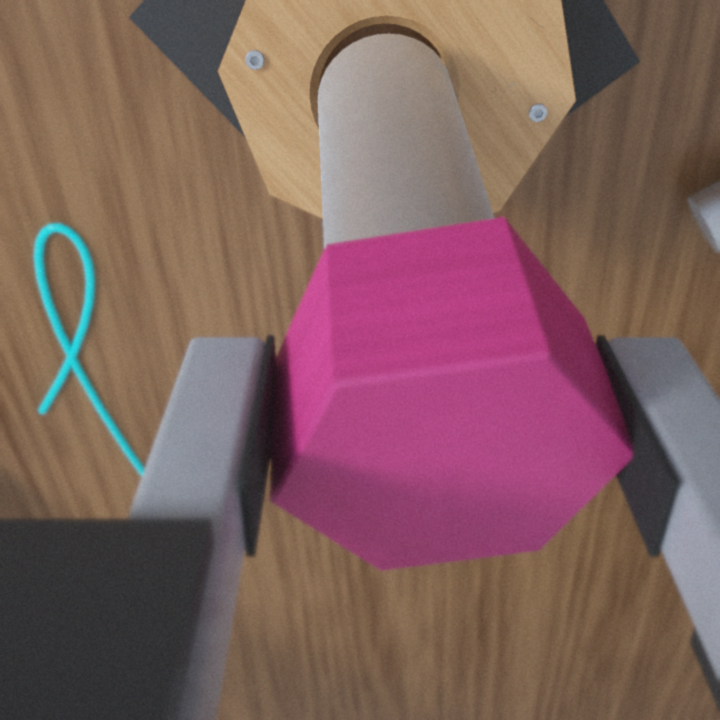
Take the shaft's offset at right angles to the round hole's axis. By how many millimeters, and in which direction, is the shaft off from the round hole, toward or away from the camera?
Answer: 1.5 mm toward the camera
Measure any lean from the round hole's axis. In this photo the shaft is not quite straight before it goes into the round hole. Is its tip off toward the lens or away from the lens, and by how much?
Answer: Toward the lens, 8°
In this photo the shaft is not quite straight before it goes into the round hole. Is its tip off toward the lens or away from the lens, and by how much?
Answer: Toward the lens, 8°
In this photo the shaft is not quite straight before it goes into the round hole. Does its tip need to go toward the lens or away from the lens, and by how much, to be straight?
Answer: Away from the lens, 8°
